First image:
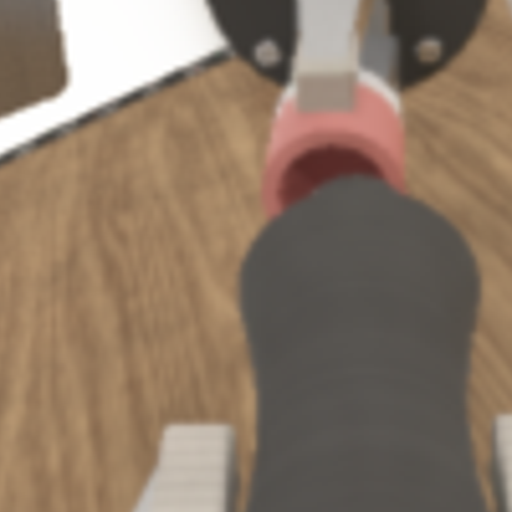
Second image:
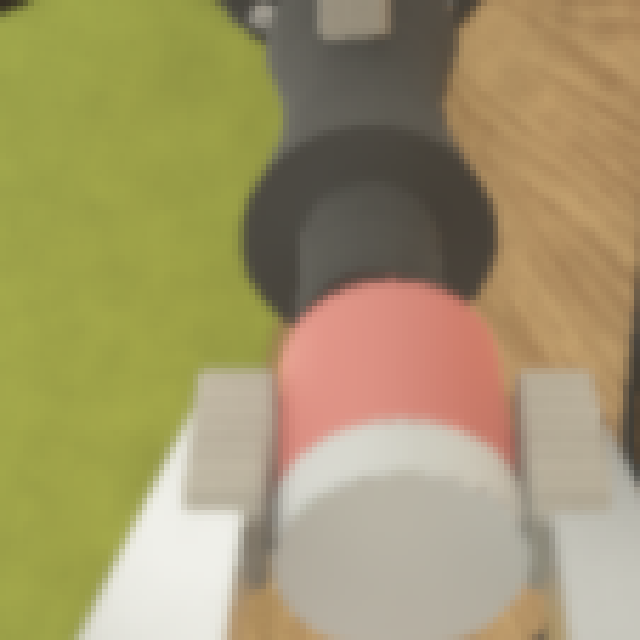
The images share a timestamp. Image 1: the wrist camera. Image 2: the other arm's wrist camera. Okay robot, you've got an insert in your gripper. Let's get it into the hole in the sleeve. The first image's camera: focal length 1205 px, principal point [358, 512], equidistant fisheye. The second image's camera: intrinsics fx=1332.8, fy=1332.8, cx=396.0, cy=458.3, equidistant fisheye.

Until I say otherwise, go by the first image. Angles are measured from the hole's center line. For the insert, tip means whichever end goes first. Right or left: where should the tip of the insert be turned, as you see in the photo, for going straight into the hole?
right
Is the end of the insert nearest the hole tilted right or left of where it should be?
left
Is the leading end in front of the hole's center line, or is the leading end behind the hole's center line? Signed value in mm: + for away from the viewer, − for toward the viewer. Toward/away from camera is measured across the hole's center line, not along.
-1.6
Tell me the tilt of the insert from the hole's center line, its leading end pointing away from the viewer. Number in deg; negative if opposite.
0
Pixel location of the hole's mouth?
[333, 194]
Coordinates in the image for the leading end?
[357, 224]
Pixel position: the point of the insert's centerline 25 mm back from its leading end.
[360, 333]
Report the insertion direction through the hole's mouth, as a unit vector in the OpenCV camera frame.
[0.02, -0.67, 0.74]
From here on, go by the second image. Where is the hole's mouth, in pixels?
[390, 372]
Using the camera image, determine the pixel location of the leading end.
[373, 330]
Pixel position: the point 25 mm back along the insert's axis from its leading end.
[368, 207]
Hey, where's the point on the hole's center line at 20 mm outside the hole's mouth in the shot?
[384, 251]
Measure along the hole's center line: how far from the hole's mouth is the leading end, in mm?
11.2 mm
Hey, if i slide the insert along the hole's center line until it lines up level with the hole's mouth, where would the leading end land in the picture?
[375, 403]
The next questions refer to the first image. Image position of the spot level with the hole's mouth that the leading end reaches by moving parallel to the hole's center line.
[358, 185]
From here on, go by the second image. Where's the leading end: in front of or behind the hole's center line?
behind
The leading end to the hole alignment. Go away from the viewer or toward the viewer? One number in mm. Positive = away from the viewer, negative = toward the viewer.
-3.4
